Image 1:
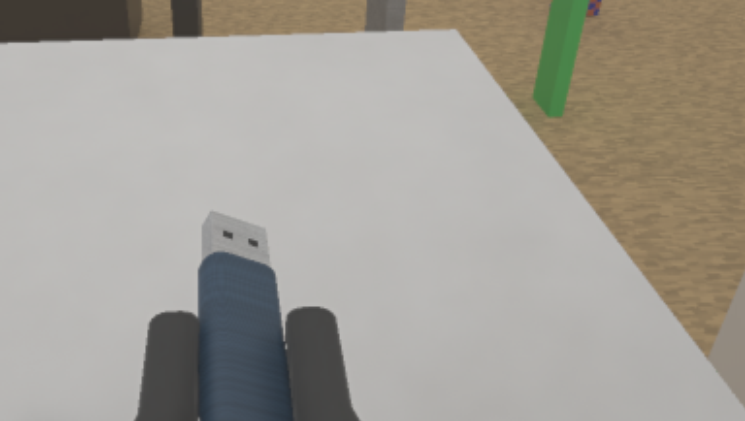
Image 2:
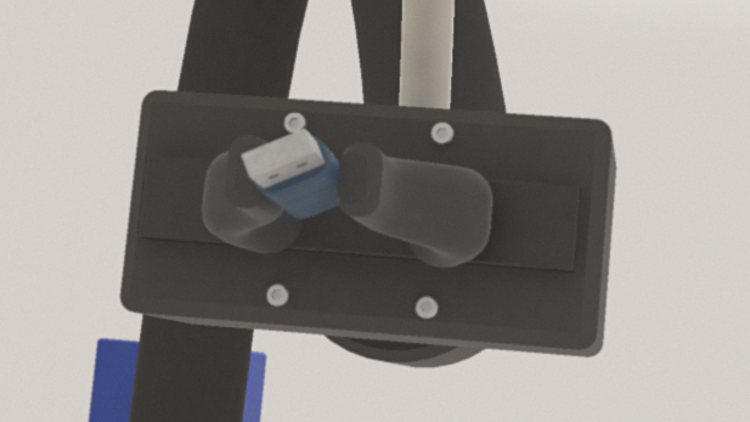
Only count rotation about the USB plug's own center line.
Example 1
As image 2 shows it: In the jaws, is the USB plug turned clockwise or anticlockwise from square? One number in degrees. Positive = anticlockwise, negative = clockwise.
27

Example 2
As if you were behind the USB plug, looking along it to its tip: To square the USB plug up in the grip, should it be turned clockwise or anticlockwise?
Anticlockwise
